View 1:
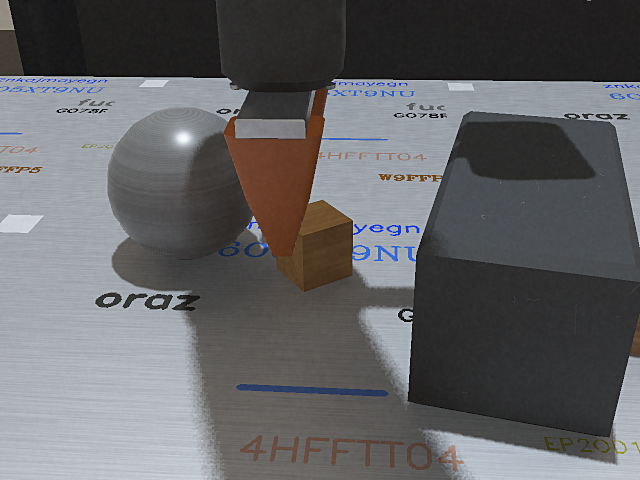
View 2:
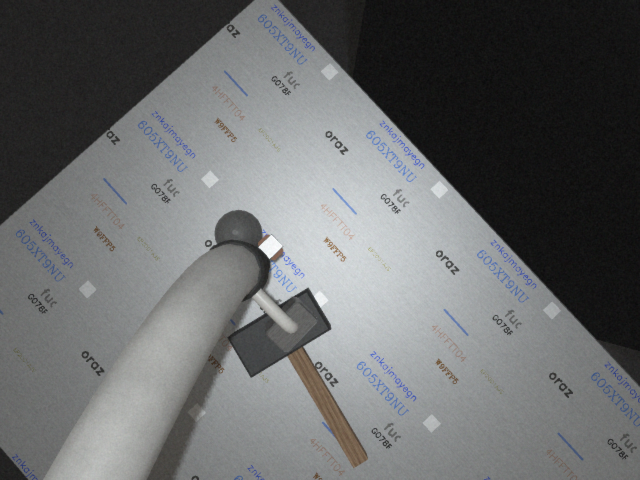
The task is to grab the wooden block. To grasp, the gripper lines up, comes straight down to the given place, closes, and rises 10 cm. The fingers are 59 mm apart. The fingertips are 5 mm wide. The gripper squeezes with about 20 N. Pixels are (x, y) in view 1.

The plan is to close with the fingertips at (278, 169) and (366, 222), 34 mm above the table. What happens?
The fingers miss it, and close on air.
